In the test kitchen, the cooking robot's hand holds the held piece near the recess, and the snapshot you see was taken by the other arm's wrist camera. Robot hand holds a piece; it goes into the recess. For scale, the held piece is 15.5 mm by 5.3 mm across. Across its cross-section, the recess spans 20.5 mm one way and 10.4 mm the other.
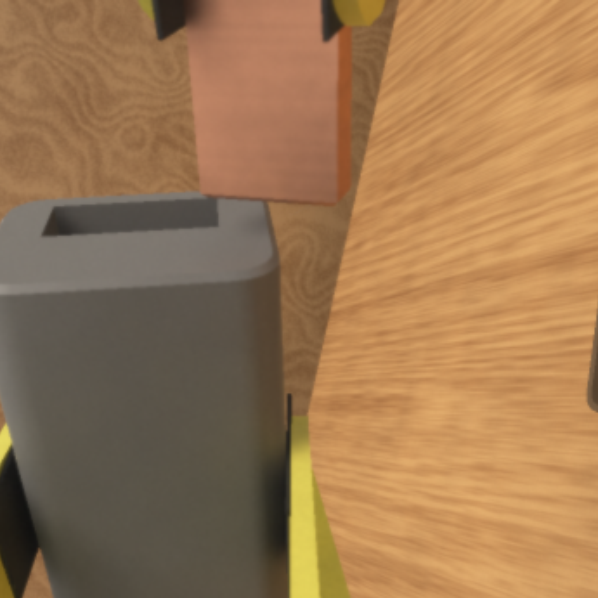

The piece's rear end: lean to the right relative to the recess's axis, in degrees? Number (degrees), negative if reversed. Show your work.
Tip at (275, 196)
10 mm back along its center line: (271, 99)
If it were straight, that would be at (272, 100)
The difference has a component of 0.1 px to the left
At about 9.69 px/mm, that's 0.1 / 9.69 = 0.0 mm
Its rear end leans asin(0.0 / 10) = 0° that way
So: 0
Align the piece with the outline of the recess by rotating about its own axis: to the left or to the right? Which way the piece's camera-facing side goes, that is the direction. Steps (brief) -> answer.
Across its tip, its midline runs from (215, 192) to (339, 200)
Matched to the recess, that would run from (210, 200) to (340, 192)
So it's rolled about 24° to the left
So: right
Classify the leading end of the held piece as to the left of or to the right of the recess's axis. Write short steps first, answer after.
Tip at (275, 196), recess at (133, 216)
Gap along the axis ≈ 4.8 mm
Pushed straight in, it lands at (277, 238)
Its miss has a component of 141.3 px to the right
Scale that way ≈ 8.58 px/mm
Offset = 141.3 / 8.58 = 16.5 mm
So: right
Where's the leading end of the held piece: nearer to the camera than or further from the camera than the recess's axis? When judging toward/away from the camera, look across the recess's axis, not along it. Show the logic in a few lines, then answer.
Tip at (275, 196), recess at (133, 216)
Gap along the axis ≈ 4.8 mm
Pushed straight in, it lands at (277, 238)
Its miss has a component of 31.4 px nearer to the camera
Scale that way ≈ 3.08 px/mm
Offset = 31.4 / 3.08 = 10.2 mm
So: nearer
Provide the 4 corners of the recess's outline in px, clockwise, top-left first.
(53, 206), (217, 197), (218, 226), (40, 237)
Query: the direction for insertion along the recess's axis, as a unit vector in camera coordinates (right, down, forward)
[0.02, 0.83, 0.56]
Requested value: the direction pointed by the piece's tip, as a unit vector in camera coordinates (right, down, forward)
[0.03, 0.85, 0.52]
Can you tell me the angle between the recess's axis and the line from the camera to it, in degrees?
71°
